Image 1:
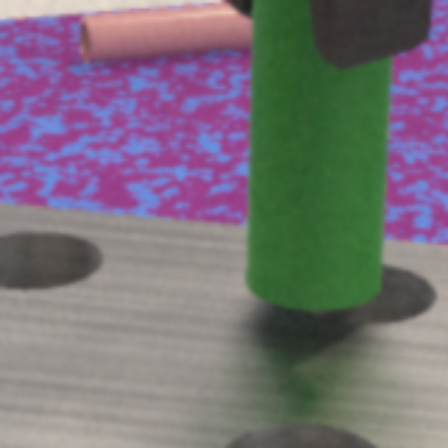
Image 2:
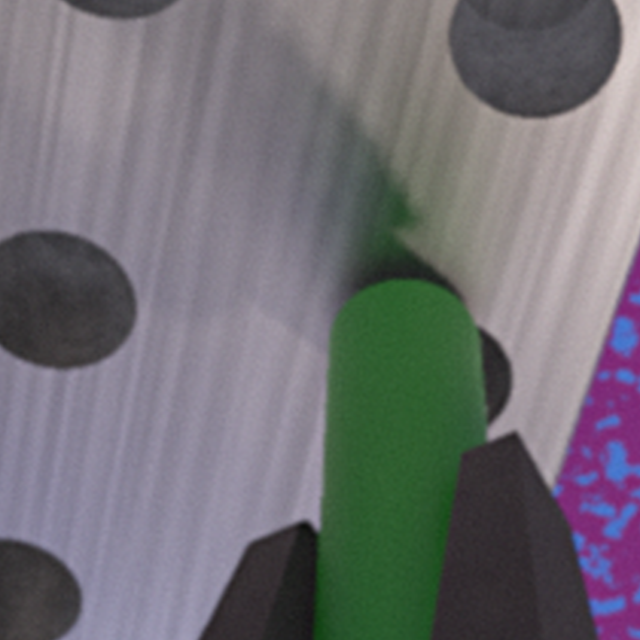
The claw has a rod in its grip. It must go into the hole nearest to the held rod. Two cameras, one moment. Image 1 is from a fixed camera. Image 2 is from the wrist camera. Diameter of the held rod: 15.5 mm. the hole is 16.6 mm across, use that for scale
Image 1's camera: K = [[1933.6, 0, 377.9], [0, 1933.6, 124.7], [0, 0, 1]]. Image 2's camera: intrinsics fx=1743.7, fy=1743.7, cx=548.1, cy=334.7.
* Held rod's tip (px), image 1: [313, 282]
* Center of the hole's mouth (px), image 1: [365, 292]
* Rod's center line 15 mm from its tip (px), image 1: [318, 157]
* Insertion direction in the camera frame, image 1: [-0.04, 0.94, 0.35]
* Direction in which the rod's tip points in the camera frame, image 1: [-0.05, 0.95, 0.31]
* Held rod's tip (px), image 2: [404, 344]
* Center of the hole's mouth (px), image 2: [435, 381]
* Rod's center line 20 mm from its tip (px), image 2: [406, 460]
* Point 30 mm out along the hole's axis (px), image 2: [431, 560]
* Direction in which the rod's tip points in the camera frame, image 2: [-0.08, -0.53, 0.84]
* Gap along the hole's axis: 2.8 mm
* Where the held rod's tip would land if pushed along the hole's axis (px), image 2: [404, 330]
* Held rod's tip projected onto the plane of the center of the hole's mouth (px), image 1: [312, 305]
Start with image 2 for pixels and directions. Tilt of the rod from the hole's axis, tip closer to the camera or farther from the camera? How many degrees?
1° closer
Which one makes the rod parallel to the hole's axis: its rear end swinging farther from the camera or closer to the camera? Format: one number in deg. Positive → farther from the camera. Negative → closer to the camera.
-1
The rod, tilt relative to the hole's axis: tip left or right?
Left
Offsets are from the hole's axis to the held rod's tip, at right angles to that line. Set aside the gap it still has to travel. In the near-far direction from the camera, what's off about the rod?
It's too near the camera.
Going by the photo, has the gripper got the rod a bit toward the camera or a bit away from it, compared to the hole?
A bit toward the camera, 6.2 mm.
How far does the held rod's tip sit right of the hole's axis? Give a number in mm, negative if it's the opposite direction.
-3.4
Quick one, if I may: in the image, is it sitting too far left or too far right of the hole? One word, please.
left
